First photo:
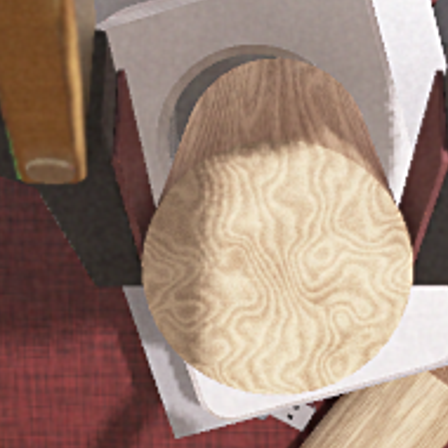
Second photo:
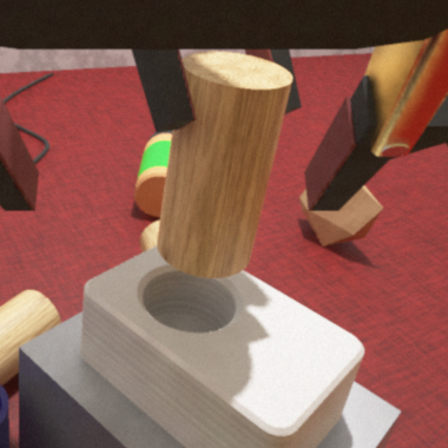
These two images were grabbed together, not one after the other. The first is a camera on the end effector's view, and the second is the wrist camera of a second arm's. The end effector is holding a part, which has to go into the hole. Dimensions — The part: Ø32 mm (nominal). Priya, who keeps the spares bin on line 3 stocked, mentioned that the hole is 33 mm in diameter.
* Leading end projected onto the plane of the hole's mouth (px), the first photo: [275, 131]
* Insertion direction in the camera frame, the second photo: [-0.12, 0.88, 0.46]
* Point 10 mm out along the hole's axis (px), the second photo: [194, 272]
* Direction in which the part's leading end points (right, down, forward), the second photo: [-0.12, 0.87, 0.48]
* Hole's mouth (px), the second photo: [190, 295]
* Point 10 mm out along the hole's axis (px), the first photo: [253, 153]
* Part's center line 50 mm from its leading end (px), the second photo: [229, 111]
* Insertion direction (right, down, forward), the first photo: [0.00, -0.27, 0.96]
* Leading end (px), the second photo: [203, 248]

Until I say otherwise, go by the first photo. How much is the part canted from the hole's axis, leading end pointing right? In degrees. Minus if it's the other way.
1
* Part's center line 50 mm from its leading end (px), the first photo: [277, 237]

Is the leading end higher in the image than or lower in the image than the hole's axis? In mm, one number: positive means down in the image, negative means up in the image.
-2

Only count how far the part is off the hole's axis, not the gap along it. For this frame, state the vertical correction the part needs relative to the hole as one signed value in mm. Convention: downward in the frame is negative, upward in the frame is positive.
-2 mm

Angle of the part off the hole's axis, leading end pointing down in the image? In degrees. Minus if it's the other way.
-1
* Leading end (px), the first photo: [276, 150]
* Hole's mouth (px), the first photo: [253, 142]
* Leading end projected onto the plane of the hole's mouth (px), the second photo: [196, 288]
